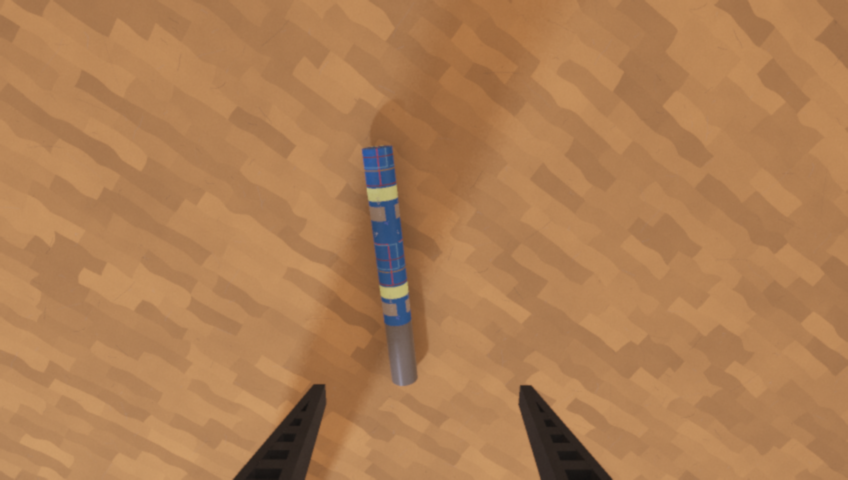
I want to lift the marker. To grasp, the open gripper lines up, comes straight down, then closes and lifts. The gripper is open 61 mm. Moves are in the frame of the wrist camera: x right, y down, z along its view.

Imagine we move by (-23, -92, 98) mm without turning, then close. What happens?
It's held firmly, and lifts cleanly.

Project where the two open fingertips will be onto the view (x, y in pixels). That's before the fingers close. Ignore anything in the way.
(323, 157) and (437, 158)

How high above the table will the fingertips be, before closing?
4 mm
